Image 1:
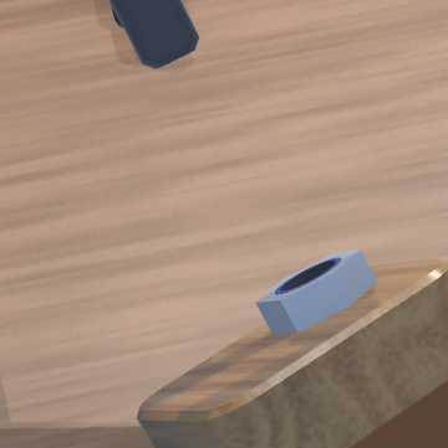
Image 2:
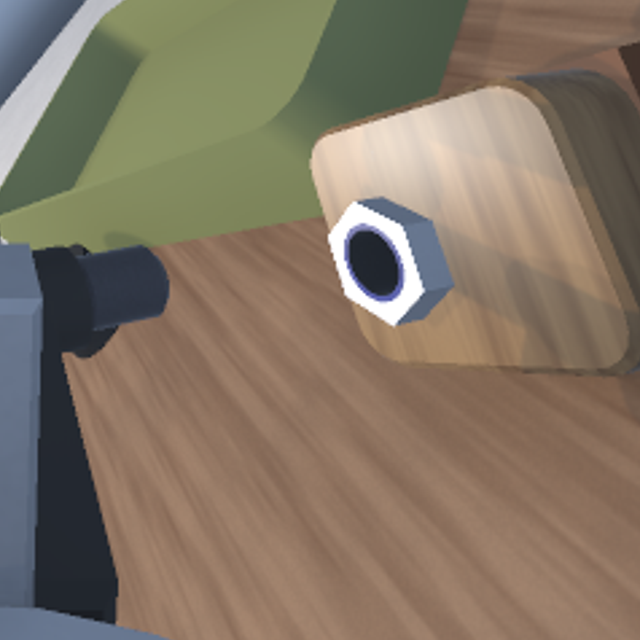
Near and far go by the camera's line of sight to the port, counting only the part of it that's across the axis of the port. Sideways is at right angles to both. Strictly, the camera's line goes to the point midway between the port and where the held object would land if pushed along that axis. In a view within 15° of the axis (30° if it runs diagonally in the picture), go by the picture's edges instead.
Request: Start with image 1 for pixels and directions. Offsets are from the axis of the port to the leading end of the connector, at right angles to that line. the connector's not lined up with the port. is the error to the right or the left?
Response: to the left
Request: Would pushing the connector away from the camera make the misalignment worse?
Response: No
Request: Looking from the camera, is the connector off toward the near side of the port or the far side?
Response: Near side
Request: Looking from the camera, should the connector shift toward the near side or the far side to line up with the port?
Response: Far side
